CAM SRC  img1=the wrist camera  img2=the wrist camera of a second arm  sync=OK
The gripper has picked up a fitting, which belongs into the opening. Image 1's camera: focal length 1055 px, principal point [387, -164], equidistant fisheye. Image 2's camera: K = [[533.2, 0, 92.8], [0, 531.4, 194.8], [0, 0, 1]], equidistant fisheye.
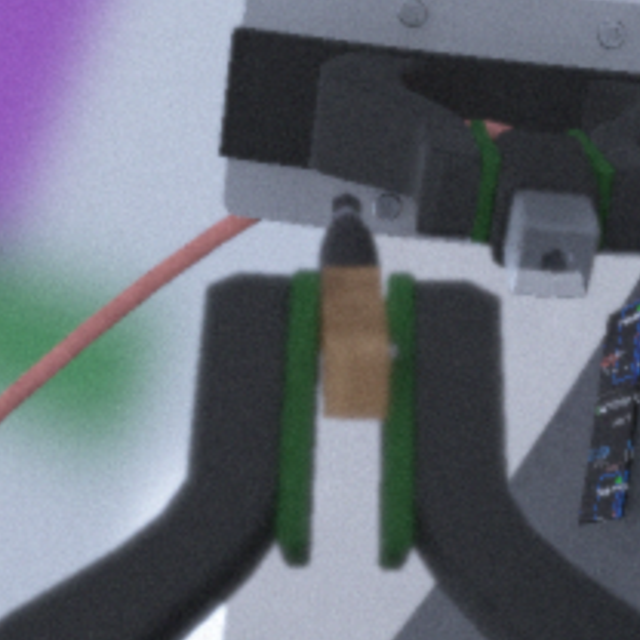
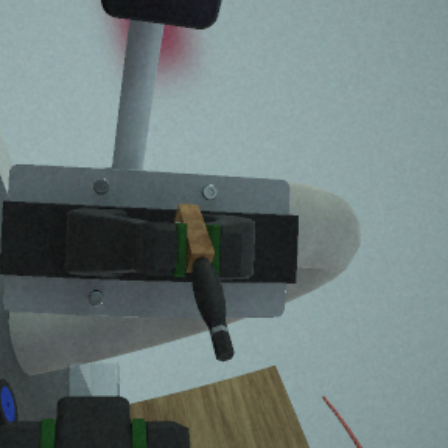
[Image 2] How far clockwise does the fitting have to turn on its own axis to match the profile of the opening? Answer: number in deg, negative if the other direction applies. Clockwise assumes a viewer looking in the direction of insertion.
+5

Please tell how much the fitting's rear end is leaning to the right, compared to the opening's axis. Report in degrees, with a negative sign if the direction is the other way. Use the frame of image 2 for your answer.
-2

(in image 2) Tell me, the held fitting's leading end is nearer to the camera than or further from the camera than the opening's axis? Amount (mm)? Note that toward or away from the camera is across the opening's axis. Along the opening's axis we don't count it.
nearer, 1 mm

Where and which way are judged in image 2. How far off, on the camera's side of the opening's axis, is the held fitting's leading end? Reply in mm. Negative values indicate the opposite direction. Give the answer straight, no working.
+1

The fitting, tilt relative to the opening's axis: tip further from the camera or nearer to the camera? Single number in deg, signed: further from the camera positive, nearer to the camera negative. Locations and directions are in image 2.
+8

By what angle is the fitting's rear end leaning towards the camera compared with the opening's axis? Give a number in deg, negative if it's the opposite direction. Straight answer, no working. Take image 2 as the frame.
+8
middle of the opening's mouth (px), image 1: [555, 263]
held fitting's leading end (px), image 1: [346, 206]
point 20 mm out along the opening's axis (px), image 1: [580, 366]
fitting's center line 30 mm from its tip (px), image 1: [352, 329]
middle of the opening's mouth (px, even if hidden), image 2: [93, 378]
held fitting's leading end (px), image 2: [225, 356]
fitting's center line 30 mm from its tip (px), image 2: [194, 242]
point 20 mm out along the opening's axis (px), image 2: [93, 305]
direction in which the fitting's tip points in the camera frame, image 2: [0.06, 0.63, -0.78]
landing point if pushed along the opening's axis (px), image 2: [225, 358]
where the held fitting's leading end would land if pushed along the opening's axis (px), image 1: [346, 205]

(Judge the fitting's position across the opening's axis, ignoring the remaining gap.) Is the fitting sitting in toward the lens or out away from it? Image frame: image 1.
in

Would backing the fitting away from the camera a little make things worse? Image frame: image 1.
No
